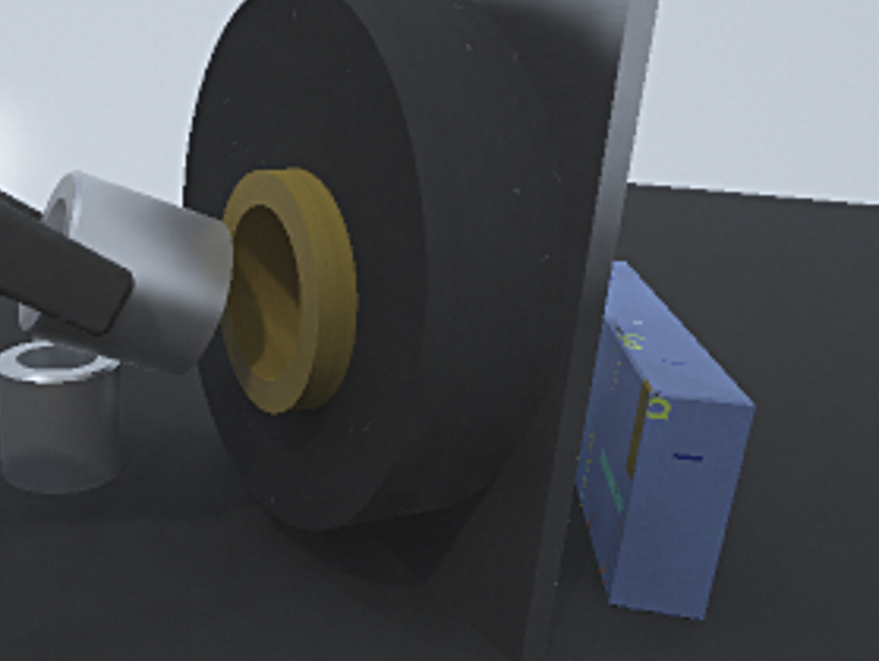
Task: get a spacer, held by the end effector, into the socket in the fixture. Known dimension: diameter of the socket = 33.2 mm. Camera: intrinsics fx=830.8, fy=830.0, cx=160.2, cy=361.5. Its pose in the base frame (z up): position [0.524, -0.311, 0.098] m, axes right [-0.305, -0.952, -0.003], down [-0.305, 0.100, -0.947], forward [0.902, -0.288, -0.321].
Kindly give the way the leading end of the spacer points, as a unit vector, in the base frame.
[-0.03, -0.94, -0.35]

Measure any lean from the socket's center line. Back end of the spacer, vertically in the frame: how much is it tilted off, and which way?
20°, up

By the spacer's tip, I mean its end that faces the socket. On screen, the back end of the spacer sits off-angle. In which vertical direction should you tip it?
Down

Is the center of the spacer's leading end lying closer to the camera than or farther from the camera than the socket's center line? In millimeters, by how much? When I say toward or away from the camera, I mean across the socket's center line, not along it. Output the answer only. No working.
11.5 mm farther

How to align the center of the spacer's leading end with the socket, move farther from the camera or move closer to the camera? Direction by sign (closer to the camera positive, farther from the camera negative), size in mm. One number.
11.5

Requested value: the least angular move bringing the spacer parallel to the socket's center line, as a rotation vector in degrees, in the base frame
[-21, 0, 2]

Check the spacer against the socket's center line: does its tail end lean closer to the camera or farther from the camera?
closer

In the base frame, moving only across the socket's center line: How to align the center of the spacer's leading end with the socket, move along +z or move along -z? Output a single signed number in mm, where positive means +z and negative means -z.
2.7

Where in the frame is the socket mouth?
(260,293)

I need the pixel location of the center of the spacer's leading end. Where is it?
(192,297)

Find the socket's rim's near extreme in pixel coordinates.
(300,290)

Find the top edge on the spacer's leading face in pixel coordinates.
(211,220)

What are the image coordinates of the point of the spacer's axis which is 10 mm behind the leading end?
(146,283)

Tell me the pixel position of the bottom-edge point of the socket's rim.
(267,380)

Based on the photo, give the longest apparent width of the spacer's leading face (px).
162

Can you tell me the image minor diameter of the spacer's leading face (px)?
61

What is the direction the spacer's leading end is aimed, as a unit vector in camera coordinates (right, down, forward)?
[0.90, 0.25, 0.36]

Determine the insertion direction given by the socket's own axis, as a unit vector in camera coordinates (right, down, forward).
[0.95, -0.10, 0.29]

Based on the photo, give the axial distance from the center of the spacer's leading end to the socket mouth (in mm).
9.7

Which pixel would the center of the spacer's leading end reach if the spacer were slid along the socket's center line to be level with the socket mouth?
(237,294)

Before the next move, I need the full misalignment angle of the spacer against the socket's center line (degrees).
21

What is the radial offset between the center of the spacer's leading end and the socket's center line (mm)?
11.5
